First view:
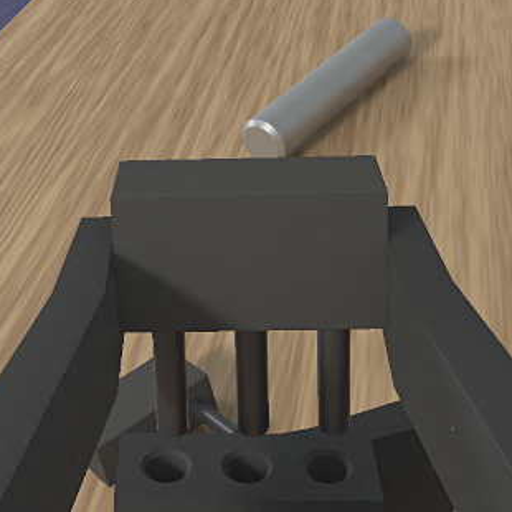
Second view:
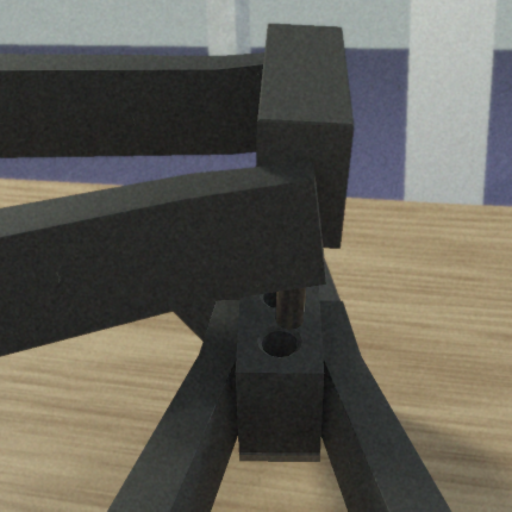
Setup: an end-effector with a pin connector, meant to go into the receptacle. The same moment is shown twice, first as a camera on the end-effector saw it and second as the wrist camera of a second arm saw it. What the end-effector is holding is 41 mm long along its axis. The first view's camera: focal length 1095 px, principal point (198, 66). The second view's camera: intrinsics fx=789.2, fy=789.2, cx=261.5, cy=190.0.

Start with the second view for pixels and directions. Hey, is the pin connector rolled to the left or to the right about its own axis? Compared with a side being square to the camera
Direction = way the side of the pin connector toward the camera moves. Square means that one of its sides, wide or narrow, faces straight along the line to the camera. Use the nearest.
right
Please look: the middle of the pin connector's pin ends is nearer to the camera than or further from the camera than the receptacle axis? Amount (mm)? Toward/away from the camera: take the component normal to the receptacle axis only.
nearer, 0.9 mm
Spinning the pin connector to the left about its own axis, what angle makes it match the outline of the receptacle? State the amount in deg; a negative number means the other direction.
-1
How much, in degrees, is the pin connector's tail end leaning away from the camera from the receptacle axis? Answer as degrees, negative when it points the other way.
2
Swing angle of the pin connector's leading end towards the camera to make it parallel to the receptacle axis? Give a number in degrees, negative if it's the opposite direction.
-2
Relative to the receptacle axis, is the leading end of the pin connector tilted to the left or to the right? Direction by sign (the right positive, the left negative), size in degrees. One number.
-3
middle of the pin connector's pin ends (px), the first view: (253, 427)
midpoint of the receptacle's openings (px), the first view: (246, 465)
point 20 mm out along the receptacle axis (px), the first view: (249, 350)
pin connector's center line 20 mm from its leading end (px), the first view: (250, 307)
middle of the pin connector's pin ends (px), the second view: (290, 275)
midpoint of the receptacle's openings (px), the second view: (279, 294)
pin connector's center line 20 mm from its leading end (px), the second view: (297, 181)
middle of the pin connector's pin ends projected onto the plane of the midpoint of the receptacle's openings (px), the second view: (290, 297)
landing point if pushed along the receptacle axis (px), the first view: (252, 457)
